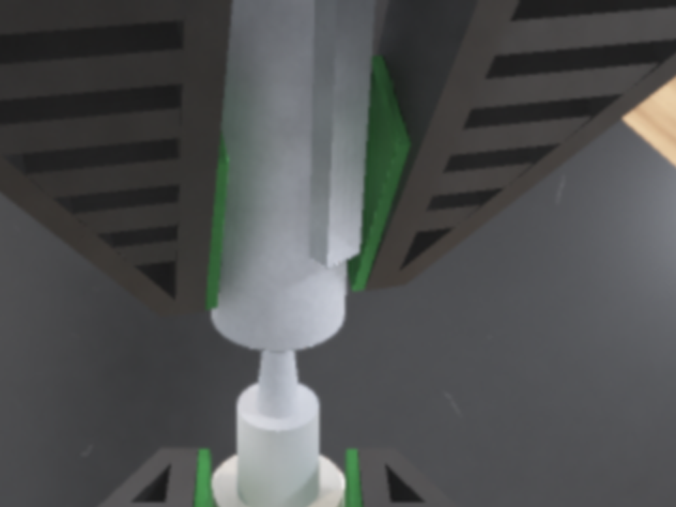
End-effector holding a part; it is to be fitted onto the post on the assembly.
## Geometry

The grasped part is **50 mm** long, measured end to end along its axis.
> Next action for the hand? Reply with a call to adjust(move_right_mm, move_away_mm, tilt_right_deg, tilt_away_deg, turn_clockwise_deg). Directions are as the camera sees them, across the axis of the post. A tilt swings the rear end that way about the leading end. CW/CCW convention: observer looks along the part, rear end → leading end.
adjust(0.0, -0.1, 0, 0, 0)
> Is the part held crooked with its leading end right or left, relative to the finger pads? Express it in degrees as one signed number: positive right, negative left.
0
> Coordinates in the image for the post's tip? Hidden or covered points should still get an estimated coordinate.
(278, 342)
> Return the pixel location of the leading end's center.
(277, 315)
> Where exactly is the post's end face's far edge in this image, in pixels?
(278, 334)
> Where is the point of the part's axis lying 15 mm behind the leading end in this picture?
(277, 179)
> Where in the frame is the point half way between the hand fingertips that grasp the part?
(275, 261)
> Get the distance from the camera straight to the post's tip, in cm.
10.9 cm
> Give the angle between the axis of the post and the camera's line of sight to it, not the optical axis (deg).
55
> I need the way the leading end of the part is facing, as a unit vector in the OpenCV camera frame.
[0.00, 0.72, 0.70]
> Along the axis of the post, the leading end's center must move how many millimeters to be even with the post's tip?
3 mm
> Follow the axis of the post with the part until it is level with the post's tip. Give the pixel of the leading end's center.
(277, 342)
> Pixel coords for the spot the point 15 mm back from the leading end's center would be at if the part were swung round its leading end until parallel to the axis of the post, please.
(277, 179)
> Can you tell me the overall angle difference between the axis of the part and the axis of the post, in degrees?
0
